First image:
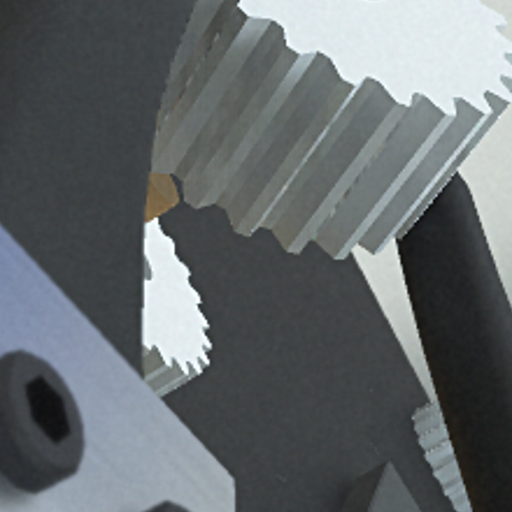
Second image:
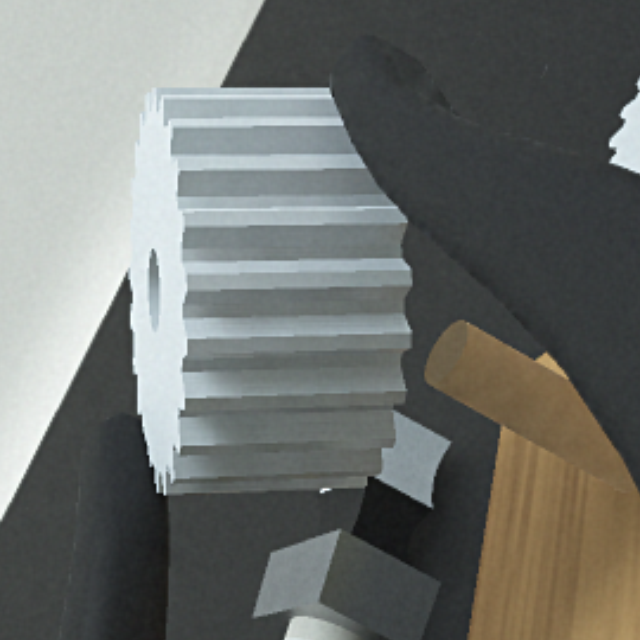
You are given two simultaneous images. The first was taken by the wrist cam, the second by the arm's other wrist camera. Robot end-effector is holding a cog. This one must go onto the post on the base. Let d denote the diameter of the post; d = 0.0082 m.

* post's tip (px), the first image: (158, 174)
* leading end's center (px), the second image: (345, 286)
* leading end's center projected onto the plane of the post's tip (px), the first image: (160, 172)
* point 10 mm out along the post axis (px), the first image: (228, 128)
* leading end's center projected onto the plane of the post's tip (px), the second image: (447, 343)
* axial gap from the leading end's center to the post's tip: 13 mm
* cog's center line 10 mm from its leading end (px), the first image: (297, 48)
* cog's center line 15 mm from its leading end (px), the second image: (212, 289)
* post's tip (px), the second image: (446, 352)
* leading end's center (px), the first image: (255, 111)
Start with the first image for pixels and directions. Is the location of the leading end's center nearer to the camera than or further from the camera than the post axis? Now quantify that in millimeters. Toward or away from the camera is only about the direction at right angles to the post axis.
1 mm further
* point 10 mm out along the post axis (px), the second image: (370, 309)
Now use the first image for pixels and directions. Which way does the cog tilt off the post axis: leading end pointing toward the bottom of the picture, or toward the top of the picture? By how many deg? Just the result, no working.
19.6° down
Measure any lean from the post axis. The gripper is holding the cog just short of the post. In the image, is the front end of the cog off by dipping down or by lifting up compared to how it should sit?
down
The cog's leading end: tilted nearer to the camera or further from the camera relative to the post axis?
further
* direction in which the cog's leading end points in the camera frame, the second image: [0.99, -0.02, 0.13]
